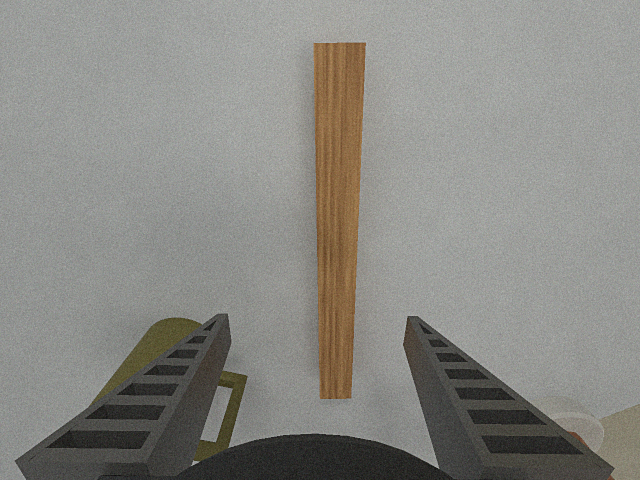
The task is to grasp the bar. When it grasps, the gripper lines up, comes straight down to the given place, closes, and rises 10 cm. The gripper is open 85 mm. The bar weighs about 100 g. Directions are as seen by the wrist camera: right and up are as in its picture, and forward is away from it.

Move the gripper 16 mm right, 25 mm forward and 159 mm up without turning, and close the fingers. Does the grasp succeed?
Yes.

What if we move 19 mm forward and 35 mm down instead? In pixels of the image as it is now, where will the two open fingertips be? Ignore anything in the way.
(240, 382) and (395, 384)

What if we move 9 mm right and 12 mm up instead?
(247, 302) and (423, 305)
